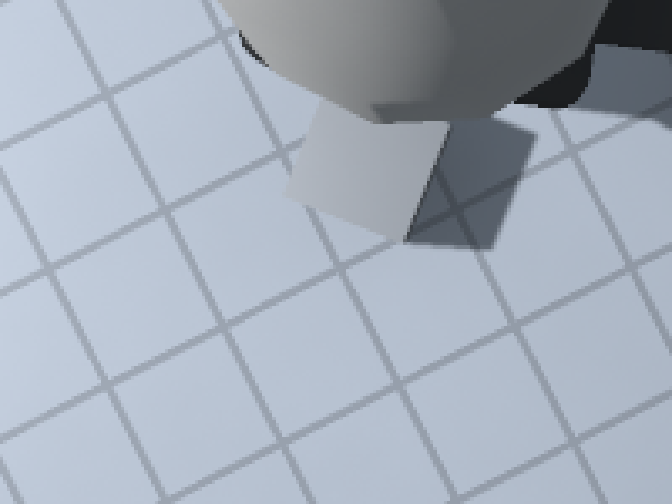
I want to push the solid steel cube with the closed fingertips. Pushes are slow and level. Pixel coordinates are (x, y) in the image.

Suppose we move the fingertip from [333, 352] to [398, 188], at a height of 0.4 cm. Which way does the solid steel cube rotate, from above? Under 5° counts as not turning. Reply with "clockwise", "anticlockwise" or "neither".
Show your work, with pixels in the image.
In the image, it goes mostly up.
The center of mass is at [369, 162].
The push's line passes right of the center of mass.
Pushing up, right of the center of mass, turns it counterclockwise.
Answer: anticlockwise
